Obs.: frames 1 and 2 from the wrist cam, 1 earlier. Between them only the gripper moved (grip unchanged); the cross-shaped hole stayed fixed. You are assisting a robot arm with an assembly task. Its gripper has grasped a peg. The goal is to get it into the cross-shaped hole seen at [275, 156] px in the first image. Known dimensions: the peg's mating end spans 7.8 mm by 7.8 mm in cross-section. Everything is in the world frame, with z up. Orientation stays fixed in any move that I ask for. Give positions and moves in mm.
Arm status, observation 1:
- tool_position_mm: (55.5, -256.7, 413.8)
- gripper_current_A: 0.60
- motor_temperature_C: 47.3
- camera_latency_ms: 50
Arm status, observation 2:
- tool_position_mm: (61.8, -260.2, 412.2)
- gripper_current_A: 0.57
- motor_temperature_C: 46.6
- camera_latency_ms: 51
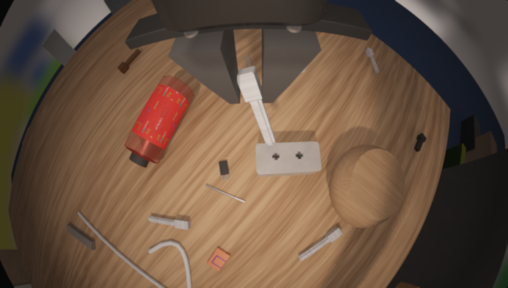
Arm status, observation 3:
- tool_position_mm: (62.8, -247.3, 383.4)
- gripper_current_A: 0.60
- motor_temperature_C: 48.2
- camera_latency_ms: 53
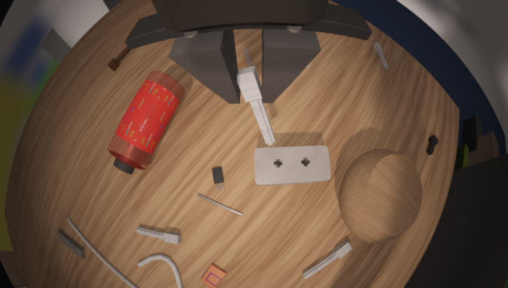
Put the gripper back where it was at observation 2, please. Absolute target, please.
(61.8, -260.2, 412.2)

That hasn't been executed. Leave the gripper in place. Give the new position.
(62.8, -247.3, 383.4)
